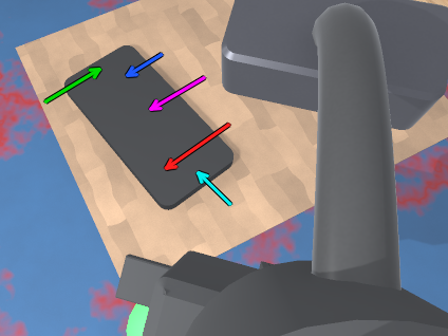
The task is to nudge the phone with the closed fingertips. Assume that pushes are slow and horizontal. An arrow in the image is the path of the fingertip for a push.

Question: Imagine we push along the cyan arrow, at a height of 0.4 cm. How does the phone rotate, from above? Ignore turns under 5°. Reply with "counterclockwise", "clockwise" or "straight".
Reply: straight
